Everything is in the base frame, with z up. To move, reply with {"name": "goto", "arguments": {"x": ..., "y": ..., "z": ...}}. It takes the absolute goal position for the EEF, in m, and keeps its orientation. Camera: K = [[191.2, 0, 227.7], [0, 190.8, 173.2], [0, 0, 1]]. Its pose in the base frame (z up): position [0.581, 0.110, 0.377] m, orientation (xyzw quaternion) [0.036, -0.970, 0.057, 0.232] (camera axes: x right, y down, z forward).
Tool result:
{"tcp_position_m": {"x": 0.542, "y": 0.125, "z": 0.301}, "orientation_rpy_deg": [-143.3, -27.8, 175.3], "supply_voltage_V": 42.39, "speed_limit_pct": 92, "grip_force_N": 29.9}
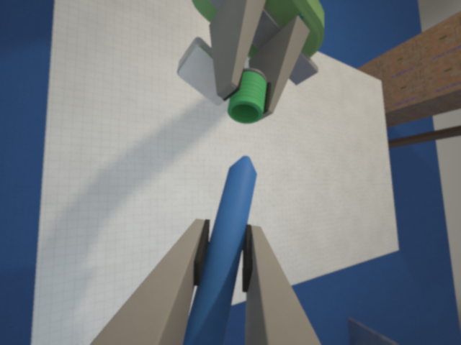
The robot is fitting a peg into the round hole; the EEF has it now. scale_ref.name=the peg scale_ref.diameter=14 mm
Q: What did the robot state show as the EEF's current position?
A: {"x": 0.542, "y": 0.125, "z": 0.301}
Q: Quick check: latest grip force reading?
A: 29.9 N
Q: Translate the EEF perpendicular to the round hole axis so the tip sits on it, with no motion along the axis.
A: {"name": "goto", "arguments": {"x": 0.546, "y": 0.125, "z": 0.299}}
